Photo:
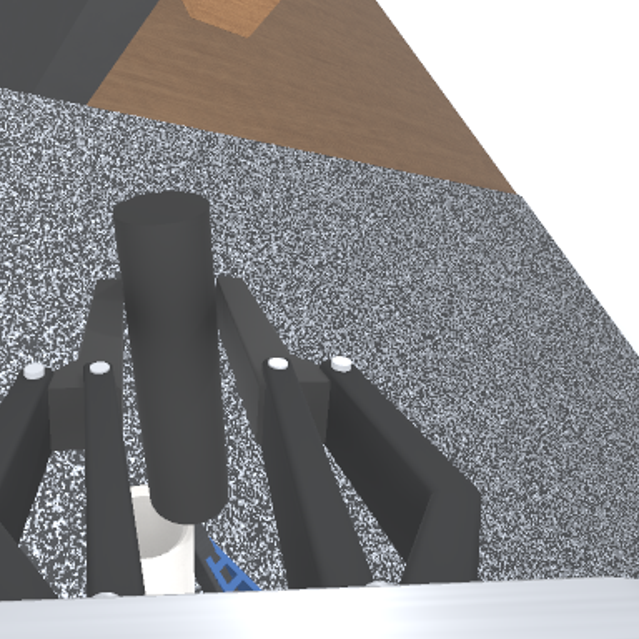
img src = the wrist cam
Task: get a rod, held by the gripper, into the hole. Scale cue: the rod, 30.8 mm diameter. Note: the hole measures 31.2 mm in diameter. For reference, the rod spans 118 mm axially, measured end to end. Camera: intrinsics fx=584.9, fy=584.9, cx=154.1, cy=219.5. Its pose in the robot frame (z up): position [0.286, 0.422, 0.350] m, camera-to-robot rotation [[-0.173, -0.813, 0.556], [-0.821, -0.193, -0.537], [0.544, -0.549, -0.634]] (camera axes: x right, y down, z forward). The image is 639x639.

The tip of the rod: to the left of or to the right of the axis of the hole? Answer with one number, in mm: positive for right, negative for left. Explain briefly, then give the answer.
Tip at (189, 491), hole at (143, 521)
Gap along the axis ≈ 13.1 mm
Pushed straight in, it lands at (189, 518)
Its miss has a component of 45.6 px right
Scale that way ≈ 2.53 px/mm
Offset = 45.6 / 2.53 = 18.0 mm
=> +18.0
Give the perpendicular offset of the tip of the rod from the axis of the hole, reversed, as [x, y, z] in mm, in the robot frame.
[2.2, 14.9, -9.9]
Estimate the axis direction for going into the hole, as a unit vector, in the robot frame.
[-0.62, -0.37, -0.69]
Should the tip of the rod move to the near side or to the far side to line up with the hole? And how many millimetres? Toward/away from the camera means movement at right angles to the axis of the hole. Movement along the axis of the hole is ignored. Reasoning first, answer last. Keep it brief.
Tip at (189, 491), hole at (143, 521)
Gap along the axis ≈ 13.1 mm
Pushed straight in, it lands at (189, 518)
Its miss has a component of 1.3 px to the far side
Scale that way ≈ 1.99 px/mm
Offset = 1.3 / 1.99 = 0.7 mm
=> near side, 0.7 mm
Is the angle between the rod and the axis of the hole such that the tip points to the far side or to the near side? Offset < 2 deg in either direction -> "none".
far side
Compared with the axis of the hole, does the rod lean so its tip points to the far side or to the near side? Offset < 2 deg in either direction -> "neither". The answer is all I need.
far side
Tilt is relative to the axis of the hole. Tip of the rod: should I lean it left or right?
Left.
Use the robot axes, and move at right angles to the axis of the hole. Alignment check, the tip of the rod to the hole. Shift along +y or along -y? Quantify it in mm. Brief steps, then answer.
Move right ≈ -18.0 mm, along [-0.15, -0.81, 0.56]
Move to the far side ≈ -0.7 mm, along [0.77, -0.45, -0.45]
y: -18.0 × -0.81 + -0.7 × -0.45 = 14.9 mm
=> +y, 14.9 mm
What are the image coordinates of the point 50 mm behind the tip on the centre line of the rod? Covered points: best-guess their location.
(178, 384)
